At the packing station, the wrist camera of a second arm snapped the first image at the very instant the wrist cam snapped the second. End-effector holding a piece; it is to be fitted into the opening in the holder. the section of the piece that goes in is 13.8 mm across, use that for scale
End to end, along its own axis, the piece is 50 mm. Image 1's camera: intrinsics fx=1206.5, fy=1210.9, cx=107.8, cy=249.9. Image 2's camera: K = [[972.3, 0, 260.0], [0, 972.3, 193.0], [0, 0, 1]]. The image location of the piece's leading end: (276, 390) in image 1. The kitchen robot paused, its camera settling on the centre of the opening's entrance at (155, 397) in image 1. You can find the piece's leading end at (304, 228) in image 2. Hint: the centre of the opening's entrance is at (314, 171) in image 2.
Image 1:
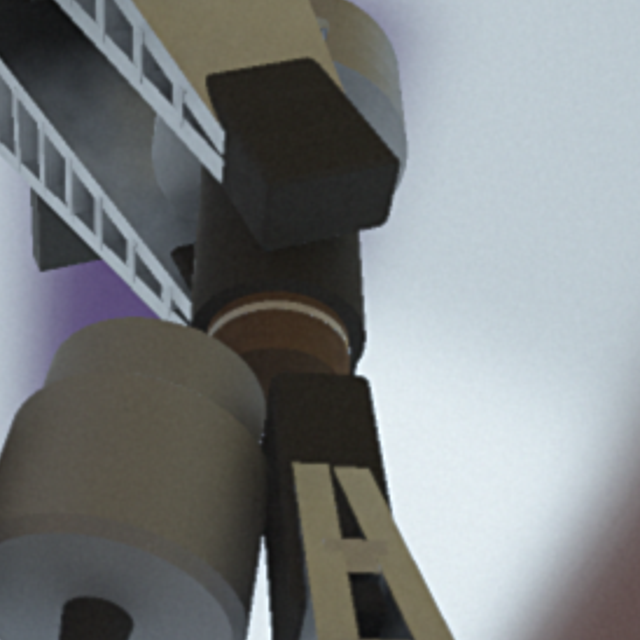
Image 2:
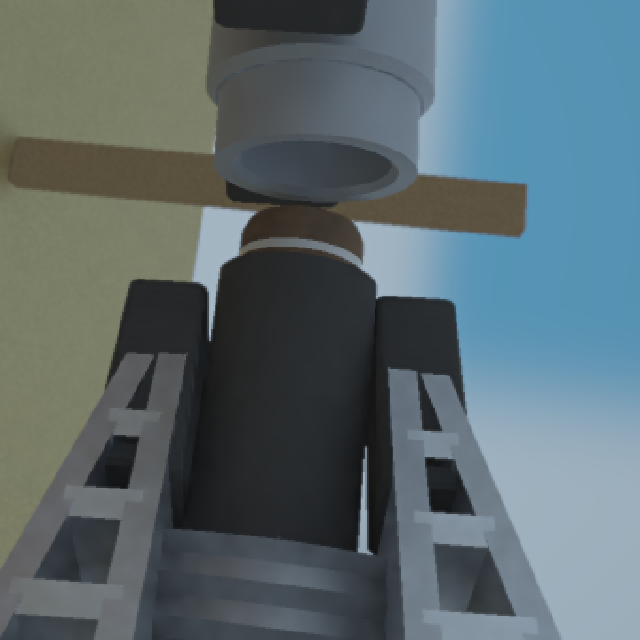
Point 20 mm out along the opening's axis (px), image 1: (191, 259)
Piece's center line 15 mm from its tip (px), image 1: (277, 278)
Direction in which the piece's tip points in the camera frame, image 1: [-0.10, 0.69, -0.72]
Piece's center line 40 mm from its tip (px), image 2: (261, 614)
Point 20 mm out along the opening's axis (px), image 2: (303, 368)
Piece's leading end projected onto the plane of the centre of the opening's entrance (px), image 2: (305, 203)
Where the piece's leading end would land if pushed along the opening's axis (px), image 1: (272, 413)
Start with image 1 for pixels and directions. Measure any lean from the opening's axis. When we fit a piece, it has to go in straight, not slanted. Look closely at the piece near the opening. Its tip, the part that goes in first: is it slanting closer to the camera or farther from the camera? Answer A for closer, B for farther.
B
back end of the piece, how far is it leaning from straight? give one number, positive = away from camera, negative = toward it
-2.2°
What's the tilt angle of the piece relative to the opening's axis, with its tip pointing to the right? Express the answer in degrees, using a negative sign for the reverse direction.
6.9
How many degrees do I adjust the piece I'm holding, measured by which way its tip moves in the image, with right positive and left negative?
-6.9°
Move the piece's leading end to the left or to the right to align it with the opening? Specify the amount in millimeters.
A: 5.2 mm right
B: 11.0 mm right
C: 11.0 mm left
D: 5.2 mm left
C
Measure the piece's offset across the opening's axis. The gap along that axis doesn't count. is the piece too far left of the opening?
no
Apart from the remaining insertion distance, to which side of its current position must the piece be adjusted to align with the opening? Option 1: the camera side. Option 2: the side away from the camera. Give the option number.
2
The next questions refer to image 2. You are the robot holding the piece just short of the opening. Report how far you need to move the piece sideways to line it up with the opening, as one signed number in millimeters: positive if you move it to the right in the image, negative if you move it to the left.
+0.8 mm
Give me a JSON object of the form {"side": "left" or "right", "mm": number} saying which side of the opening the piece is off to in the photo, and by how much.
{"side": "left", "mm": 0.8}
